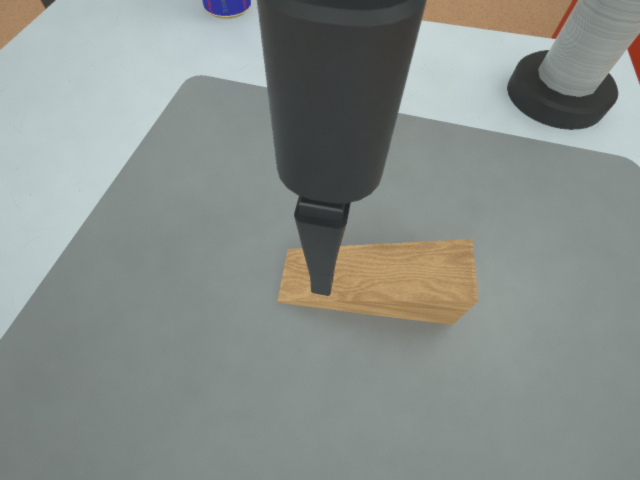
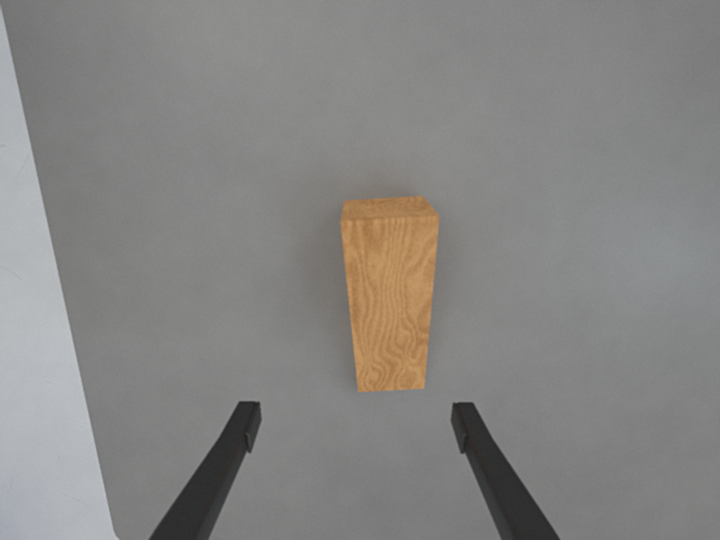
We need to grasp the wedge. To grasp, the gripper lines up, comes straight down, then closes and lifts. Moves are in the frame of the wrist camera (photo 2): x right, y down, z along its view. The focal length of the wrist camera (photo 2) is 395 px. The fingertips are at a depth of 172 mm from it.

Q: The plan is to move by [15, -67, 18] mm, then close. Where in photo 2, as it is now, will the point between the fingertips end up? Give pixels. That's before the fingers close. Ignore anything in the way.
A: [388, 259]

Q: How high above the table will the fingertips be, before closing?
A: 15 mm

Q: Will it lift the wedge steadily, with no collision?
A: Yes

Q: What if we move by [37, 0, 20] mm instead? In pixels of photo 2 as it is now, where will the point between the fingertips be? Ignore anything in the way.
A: [432, 396]

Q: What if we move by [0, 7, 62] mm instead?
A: [357, 386]

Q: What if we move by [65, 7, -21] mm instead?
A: [524, 449]

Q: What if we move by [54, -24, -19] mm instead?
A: [495, 365]

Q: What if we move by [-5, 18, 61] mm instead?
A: [348, 403]

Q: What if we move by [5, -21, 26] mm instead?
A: [366, 351]

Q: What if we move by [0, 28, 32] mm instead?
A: [356, 442]
